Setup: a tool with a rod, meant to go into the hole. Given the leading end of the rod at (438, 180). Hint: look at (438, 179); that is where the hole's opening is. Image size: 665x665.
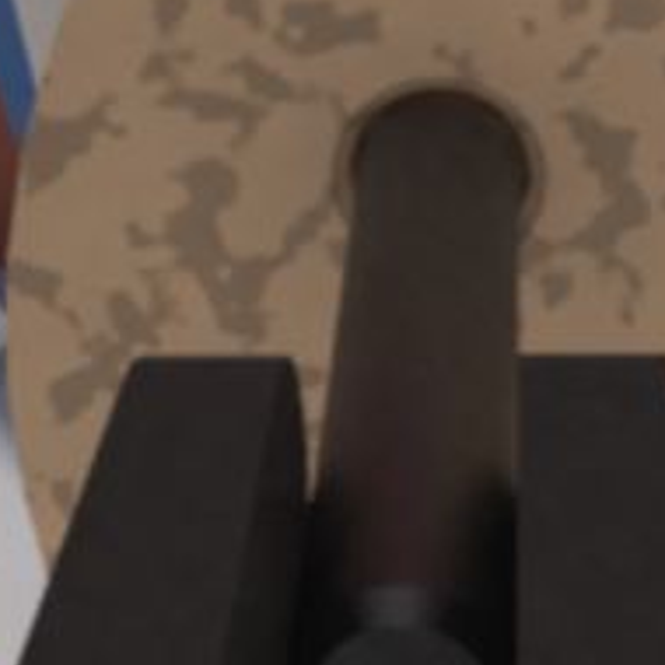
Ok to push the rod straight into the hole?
Yes. It's lined up and straight, so slide it straight in.
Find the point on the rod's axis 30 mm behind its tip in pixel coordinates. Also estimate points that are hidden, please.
(416, 498)
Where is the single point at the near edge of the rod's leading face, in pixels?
(442, 122)
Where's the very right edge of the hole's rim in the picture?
(529, 185)
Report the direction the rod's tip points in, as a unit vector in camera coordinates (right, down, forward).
[0.04, -0.38, 0.92]
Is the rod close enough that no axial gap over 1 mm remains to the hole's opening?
yes
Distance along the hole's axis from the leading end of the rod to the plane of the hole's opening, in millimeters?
0 mm
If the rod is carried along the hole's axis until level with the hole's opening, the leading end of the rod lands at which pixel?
(438, 179)
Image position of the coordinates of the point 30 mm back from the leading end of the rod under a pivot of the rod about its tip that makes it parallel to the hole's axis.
(416, 498)
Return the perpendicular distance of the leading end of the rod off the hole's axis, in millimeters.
0 mm
